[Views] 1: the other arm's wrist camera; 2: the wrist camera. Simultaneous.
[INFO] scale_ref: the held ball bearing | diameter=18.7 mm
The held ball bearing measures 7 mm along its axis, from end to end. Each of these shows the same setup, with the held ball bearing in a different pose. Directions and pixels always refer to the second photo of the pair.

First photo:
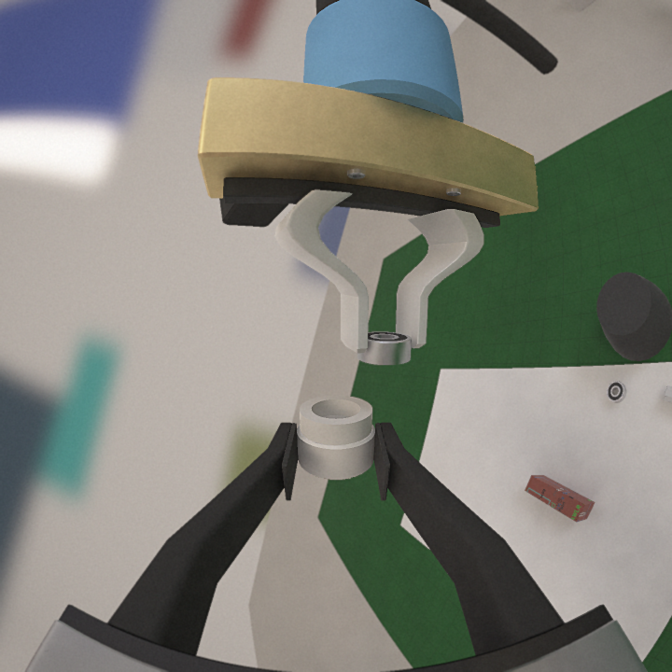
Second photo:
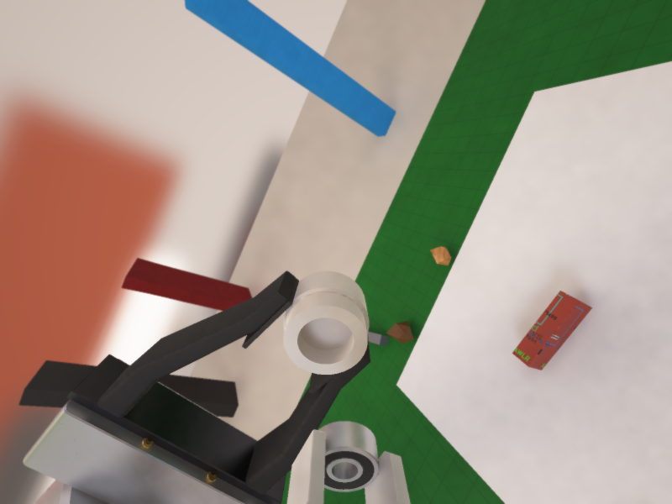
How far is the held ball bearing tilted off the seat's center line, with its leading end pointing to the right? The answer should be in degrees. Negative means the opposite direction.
0

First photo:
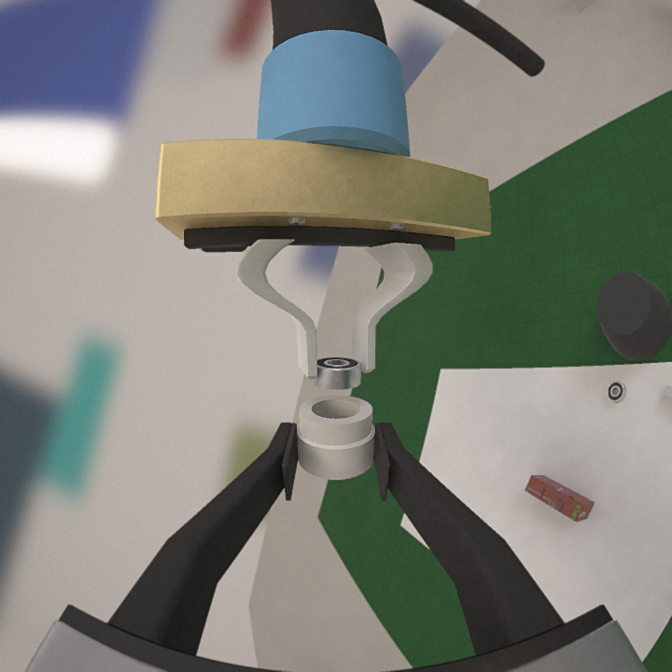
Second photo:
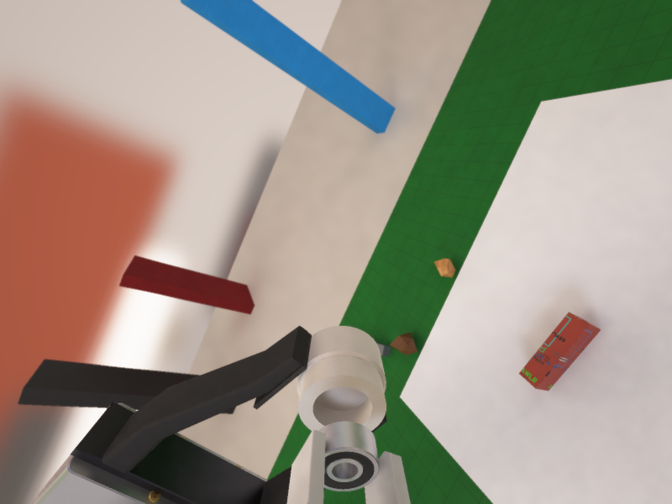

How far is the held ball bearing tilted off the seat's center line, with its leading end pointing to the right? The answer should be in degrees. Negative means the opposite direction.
-1

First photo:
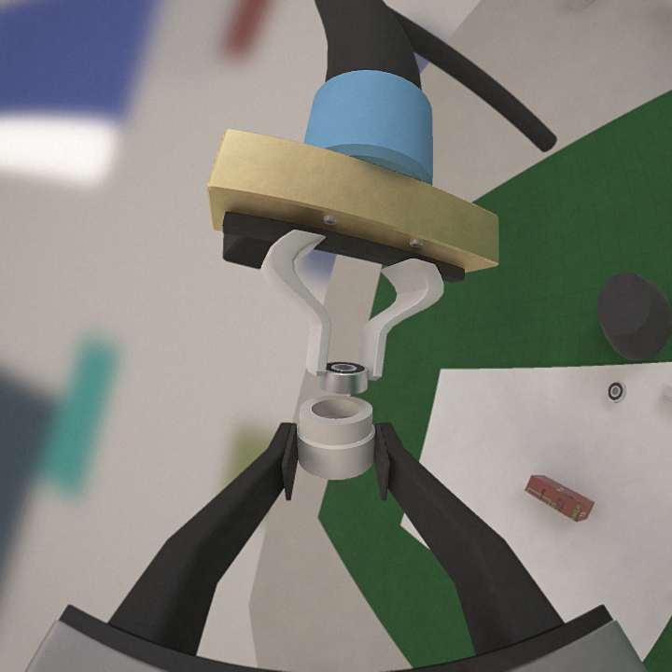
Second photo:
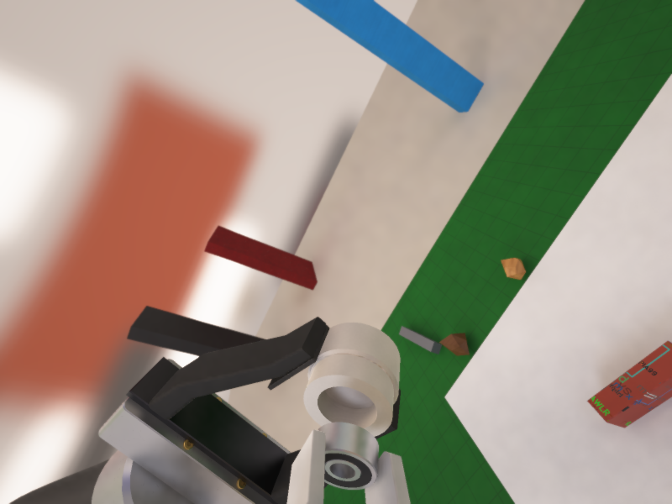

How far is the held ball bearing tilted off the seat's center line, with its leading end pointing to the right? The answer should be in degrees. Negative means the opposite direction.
-3

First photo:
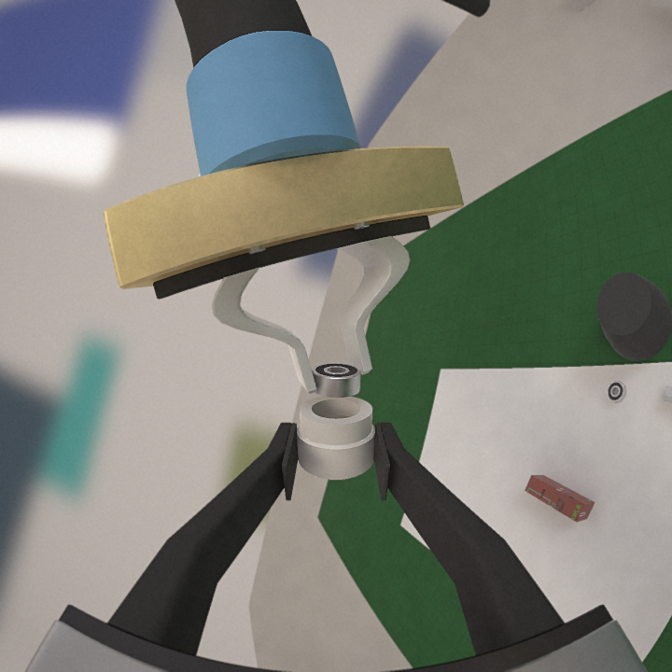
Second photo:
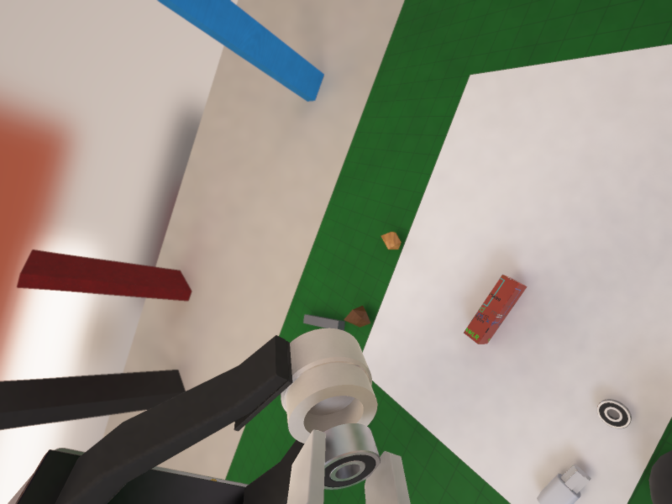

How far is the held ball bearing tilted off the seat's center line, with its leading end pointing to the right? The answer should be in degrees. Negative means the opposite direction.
0

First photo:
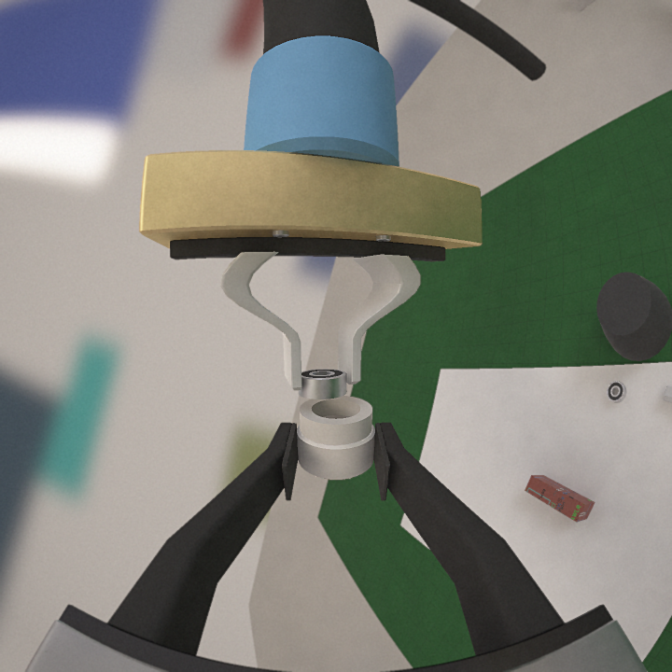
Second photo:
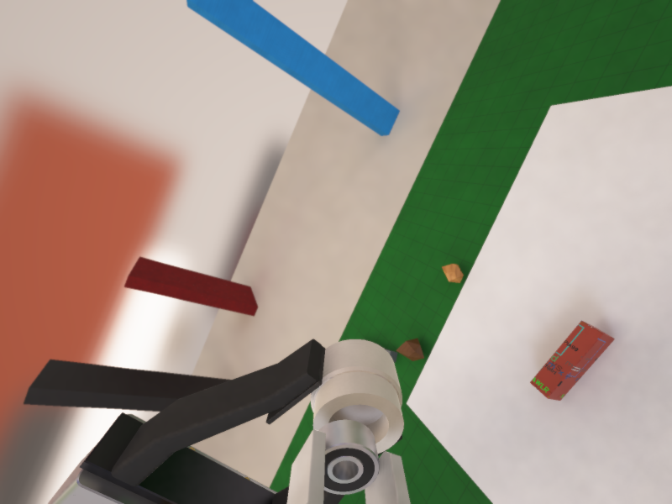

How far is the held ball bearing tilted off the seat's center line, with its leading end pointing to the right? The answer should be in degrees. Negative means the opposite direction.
-3
